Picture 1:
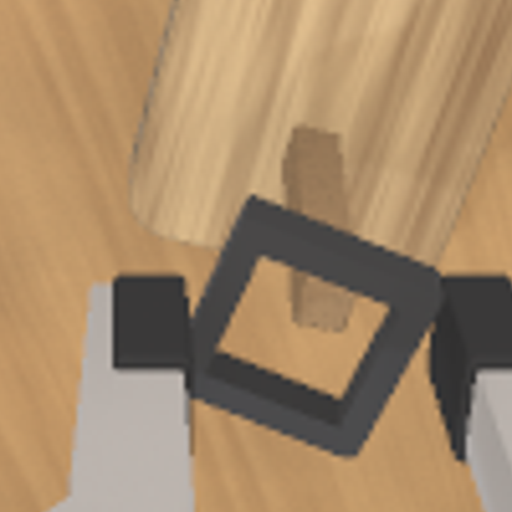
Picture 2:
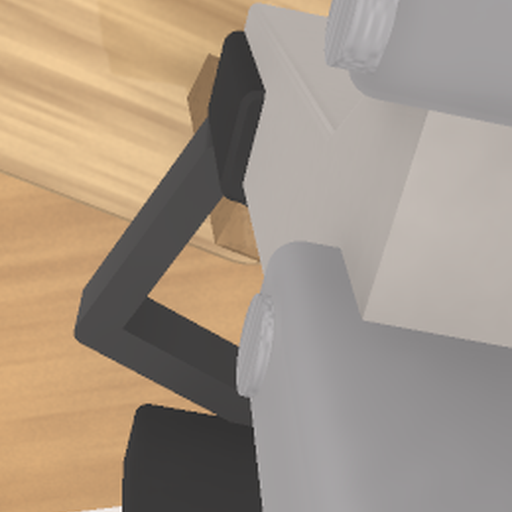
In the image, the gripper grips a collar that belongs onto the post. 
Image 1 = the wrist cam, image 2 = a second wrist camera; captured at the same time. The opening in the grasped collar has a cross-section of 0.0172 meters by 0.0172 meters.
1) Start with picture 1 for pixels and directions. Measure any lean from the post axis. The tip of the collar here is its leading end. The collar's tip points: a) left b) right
b

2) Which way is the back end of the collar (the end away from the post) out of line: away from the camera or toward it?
Toward it

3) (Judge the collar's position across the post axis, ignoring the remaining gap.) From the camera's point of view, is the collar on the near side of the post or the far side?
The near side.

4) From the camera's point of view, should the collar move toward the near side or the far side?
Toward the far side.

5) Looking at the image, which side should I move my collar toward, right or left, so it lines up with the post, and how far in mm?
Right, 2.6 mm

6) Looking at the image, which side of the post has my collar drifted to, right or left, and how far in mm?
Left, 2.6 mm

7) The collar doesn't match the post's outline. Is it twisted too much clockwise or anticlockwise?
clockwise

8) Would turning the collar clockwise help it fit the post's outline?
No.

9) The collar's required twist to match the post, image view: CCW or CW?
CCW

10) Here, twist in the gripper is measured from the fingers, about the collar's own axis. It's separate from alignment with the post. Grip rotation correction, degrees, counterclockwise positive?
+20°

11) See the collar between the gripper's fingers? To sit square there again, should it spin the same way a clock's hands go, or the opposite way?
It should spin the opposite way to a clock's hands, by 20°.
